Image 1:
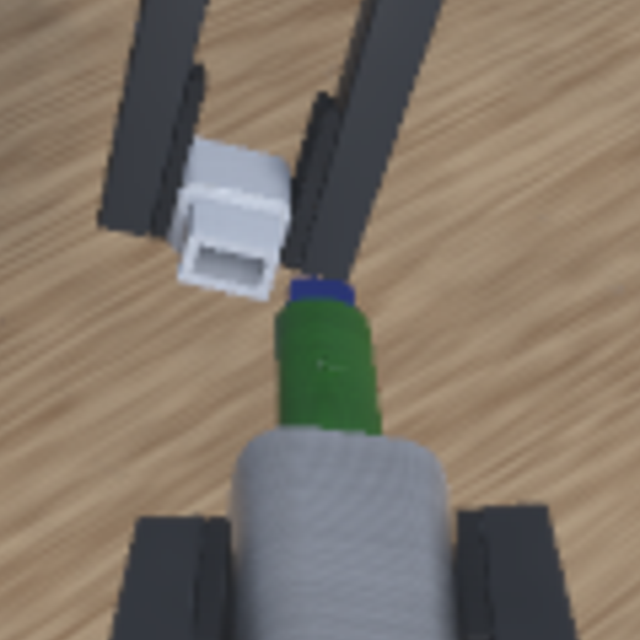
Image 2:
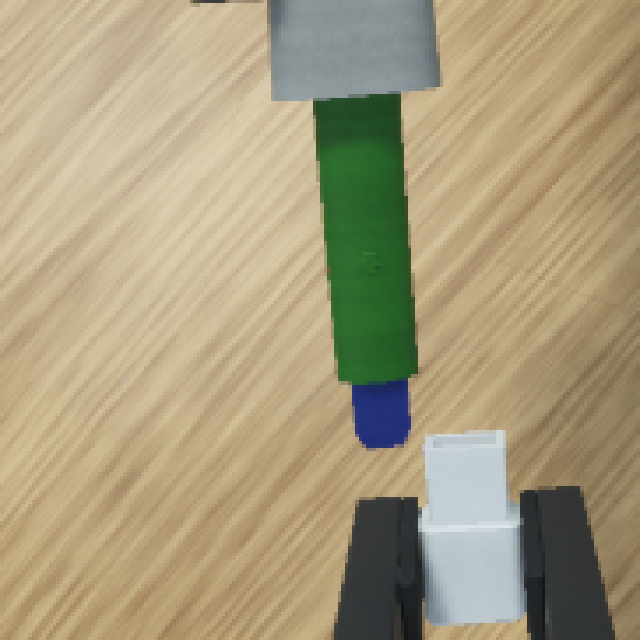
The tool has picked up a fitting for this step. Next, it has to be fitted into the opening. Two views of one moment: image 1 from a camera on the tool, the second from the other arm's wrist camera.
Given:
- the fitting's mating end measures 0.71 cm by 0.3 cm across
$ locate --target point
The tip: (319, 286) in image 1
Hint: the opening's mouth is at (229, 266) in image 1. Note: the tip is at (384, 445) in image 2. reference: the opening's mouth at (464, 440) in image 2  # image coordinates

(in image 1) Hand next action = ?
Turn the fitting 6.9° clockwise, as seen from its rear end. Shift the fitting 9.8 mm left and 2.7 mm toward the camera. Then slide it straight in.
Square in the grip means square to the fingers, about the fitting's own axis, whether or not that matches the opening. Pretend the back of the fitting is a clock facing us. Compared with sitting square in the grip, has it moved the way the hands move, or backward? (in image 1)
It has moved the way the hands move, 11.5°.
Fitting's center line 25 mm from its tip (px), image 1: (328, 397)
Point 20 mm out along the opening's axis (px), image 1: (228, 352)
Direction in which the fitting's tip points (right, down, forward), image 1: [-0.05, -0.64, 0.77]
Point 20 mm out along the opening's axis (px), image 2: (455, 287)
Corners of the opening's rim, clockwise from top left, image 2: (434, 437), (494, 434), (495, 443), (434, 447)
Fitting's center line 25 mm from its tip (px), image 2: (368, 252)
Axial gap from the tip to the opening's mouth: 0.1 mm
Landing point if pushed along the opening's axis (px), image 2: (384, 446)
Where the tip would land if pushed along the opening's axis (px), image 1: (319, 285)
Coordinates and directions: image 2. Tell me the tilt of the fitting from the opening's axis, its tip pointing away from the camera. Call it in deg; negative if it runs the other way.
0.0
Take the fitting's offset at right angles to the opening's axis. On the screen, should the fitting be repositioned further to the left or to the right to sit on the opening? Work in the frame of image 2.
It should be repositioned further to the right.
